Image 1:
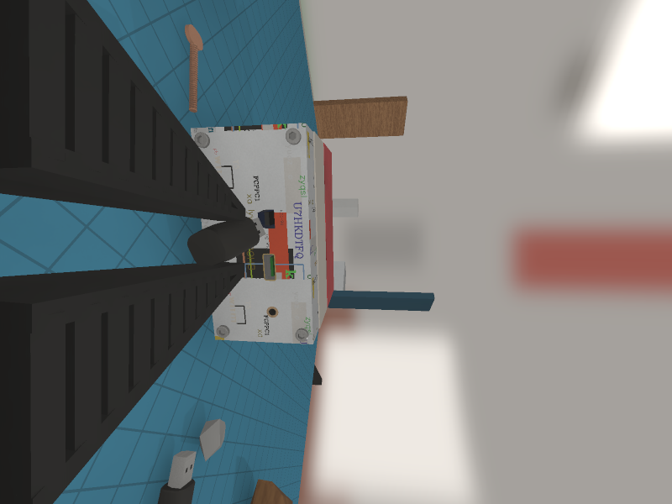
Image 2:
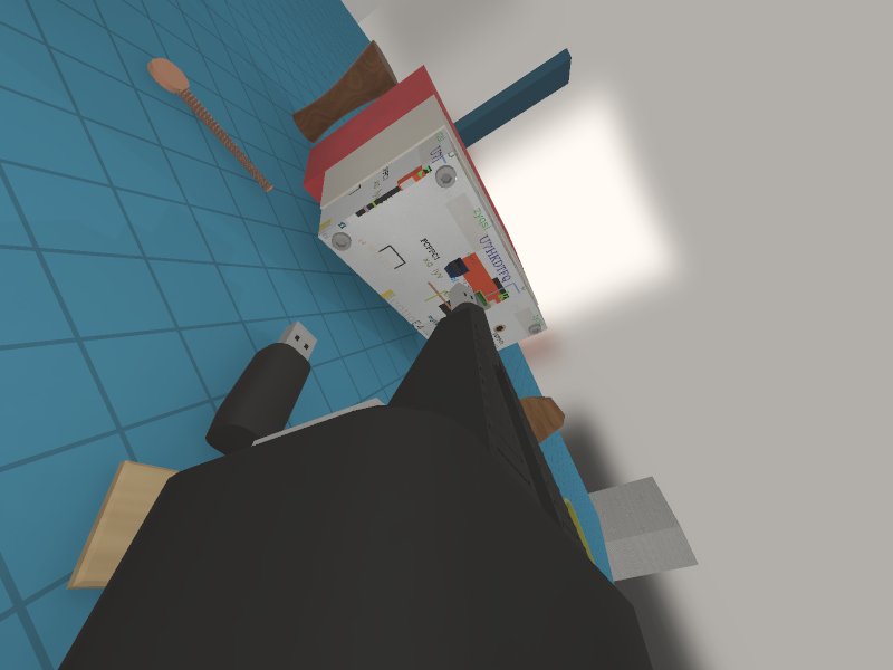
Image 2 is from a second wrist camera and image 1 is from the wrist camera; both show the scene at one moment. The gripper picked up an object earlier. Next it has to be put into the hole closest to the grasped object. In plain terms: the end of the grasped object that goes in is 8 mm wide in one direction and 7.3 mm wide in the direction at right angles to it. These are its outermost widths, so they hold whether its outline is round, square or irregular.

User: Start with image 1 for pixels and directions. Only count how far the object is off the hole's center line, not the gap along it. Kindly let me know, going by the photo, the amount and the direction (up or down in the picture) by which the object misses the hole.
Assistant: Down, 2.9 mm

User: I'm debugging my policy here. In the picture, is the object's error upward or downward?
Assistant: Downward

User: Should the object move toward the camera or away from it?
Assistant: toward

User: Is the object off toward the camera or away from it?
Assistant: away

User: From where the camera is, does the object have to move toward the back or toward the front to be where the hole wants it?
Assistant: front

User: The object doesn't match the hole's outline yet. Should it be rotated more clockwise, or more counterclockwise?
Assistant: It should be rotated more clockwise.

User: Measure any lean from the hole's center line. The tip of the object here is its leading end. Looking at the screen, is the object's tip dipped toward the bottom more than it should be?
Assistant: No

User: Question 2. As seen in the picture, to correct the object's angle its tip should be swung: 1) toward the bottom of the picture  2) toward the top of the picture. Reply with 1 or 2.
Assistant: 1

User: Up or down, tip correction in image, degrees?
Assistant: Down 3°
